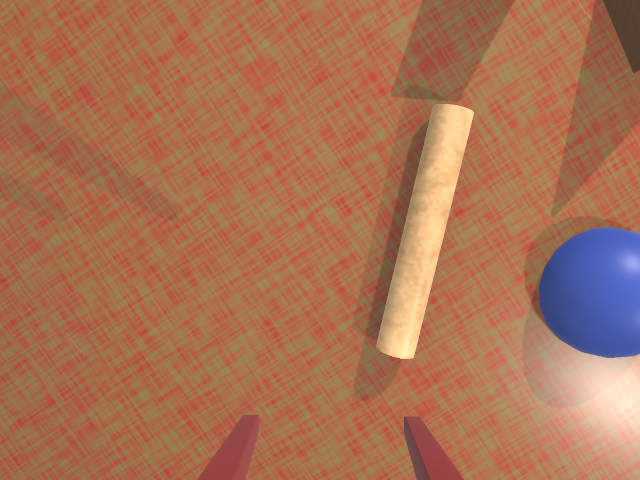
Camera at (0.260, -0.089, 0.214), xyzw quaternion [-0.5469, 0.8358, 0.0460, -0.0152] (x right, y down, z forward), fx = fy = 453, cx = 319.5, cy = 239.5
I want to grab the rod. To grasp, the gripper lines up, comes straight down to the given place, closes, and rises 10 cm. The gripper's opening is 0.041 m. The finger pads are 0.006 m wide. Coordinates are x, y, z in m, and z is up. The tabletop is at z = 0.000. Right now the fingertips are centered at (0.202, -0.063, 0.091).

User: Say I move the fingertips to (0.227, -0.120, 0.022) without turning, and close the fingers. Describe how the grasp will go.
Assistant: The fingers miss it, and close on air.

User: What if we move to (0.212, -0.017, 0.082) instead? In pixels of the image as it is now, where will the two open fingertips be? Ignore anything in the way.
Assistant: (114, 431) and (245, 433)

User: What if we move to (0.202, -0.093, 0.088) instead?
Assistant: (356, 376) and (500, 378)
